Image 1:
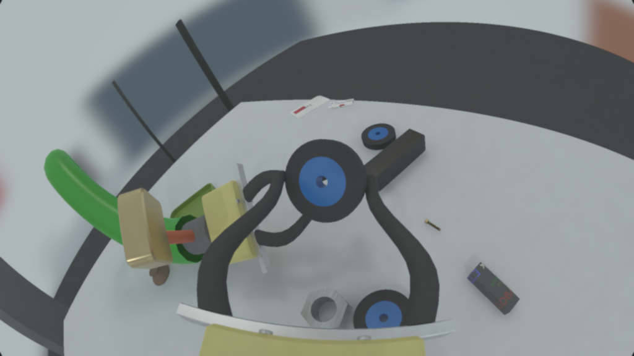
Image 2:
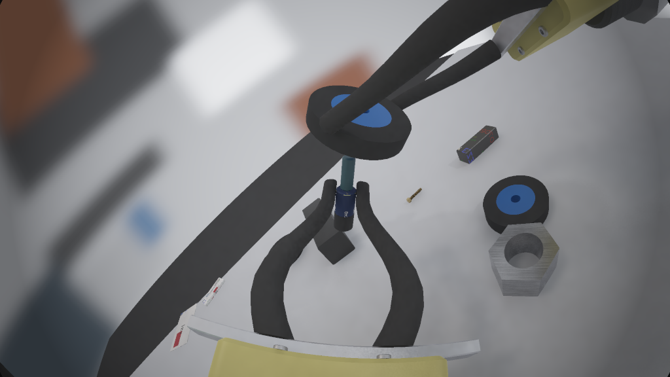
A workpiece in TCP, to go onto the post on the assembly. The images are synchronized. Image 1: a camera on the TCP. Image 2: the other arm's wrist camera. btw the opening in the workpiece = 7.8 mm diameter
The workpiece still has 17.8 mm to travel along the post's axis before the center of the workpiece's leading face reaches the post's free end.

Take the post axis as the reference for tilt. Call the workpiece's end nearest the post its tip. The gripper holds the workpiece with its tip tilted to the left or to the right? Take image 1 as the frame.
The tip is tilted to the right.
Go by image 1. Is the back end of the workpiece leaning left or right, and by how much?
Left, 14°
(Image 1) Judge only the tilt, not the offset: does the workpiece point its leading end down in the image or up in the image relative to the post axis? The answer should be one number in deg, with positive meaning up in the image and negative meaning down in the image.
16
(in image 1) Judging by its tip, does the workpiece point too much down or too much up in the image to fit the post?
up
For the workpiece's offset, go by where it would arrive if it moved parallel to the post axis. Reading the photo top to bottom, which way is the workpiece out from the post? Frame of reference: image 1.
Toward the bottom
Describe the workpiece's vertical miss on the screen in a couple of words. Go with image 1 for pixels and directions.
Too far down
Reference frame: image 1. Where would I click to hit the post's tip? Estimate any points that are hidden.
[332, 179]
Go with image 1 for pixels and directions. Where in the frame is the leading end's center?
[327, 179]
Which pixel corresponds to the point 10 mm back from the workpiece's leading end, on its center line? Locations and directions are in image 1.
[322, 181]
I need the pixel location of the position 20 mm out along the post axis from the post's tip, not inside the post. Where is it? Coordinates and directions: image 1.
[329, 174]
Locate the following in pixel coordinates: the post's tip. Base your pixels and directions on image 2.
[349, 156]
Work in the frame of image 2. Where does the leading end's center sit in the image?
[356, 126]
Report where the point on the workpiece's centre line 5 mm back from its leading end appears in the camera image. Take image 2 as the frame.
[358, 118]
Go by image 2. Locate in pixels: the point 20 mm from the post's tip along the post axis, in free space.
[351, 121]
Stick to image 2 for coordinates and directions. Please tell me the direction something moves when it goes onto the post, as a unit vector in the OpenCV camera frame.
[-0.05, 0.88, 0.47]
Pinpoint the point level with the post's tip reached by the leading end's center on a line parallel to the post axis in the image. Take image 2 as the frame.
[353, 158]
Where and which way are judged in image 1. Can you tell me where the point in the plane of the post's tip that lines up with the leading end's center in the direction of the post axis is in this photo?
[330, 183]
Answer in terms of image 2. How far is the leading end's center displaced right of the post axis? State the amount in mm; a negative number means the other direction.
2.4
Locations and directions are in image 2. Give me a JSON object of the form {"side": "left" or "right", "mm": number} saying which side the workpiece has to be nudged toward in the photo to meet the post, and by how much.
{"side": "left", "mm": 2.4}
